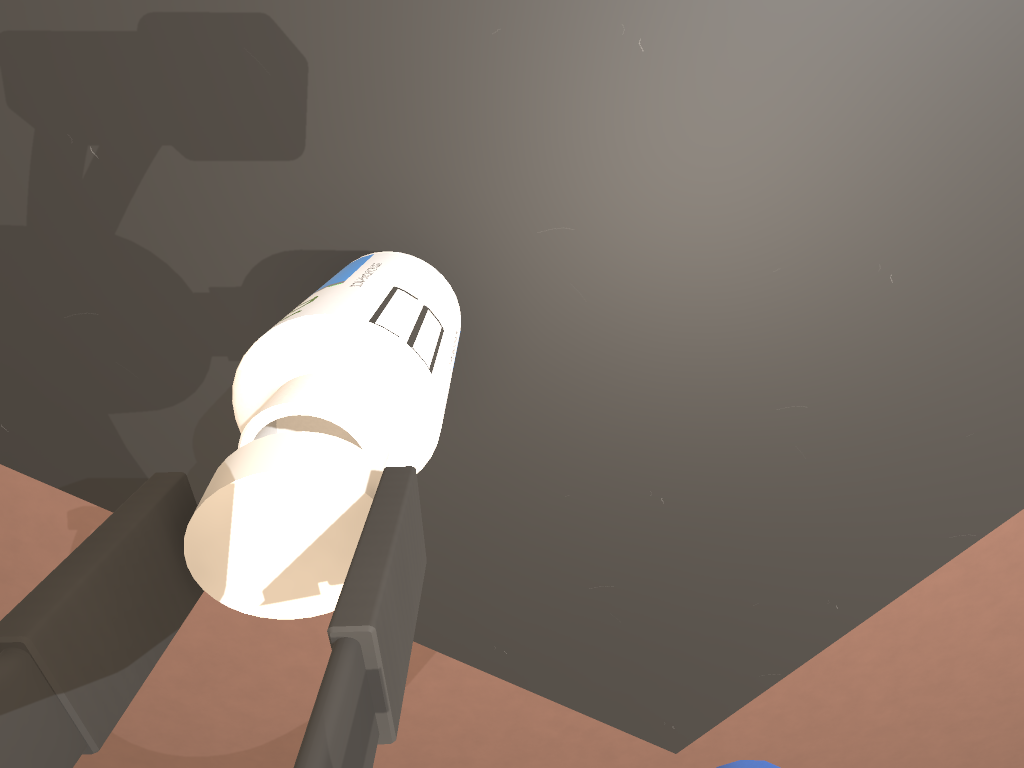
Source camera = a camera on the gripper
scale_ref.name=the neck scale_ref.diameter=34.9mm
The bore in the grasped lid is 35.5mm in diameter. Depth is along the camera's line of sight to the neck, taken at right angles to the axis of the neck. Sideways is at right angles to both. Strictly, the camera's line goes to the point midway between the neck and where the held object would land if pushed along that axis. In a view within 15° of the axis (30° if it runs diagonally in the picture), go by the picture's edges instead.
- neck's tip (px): (309, 465)
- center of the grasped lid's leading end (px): (304, 504)
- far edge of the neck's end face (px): (284, 511)
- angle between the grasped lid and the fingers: 11°
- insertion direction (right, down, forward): [-0.03, -0.44, 0.90]
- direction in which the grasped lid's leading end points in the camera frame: [-0.21, -0.43, 0.88]
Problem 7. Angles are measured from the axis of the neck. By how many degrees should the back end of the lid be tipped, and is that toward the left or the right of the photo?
9°, toward the left.
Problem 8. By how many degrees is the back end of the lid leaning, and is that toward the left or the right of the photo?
9°, toward the right.
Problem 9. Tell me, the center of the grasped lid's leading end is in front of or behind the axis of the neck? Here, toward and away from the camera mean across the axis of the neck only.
behind
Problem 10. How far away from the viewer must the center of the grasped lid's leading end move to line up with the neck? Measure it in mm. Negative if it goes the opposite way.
-1.2
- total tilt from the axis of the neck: 11°
